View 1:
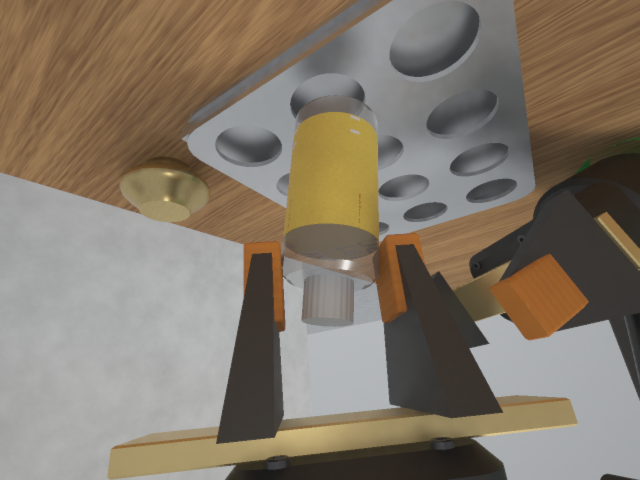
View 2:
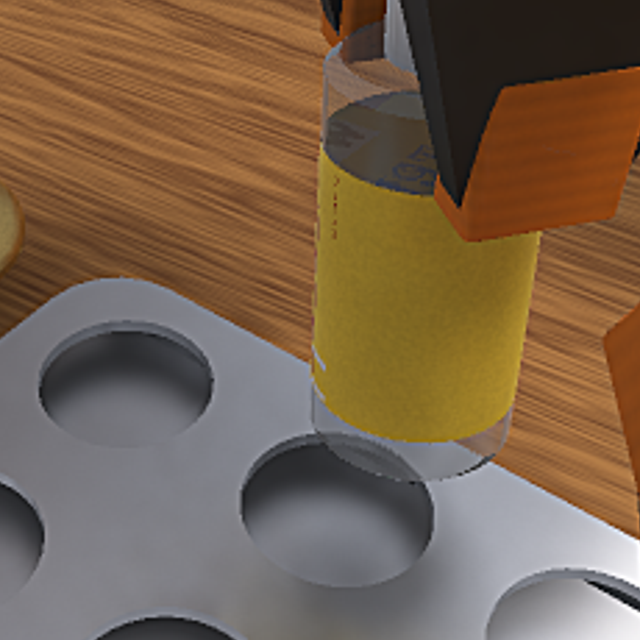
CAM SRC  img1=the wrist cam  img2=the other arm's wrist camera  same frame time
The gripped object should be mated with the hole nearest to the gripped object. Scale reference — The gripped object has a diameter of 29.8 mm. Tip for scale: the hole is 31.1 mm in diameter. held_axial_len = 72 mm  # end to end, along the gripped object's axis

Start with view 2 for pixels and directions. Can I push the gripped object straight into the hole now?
No. Swing the gripped object's rear end 4 deg right and 7 deg toward the camera, pivoting on its leading end. Shift the gripped object 8.5 mm left and 4.1 mm toward the camera. Then push it straight in.
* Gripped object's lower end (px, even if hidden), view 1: [336, 122]
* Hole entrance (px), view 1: [327, 104]
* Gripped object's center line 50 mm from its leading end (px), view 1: [330, 249]
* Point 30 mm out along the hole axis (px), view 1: [335, 165]
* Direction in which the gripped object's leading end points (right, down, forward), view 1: [0.05, -0.92, 0.39]
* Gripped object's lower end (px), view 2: [407, 423]
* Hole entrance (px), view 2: [336, 505]
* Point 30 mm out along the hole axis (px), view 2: [356, 375]
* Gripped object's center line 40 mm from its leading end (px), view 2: [429, 195]
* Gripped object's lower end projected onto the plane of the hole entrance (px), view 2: [392, 496]
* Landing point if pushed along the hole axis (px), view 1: [331, 86]
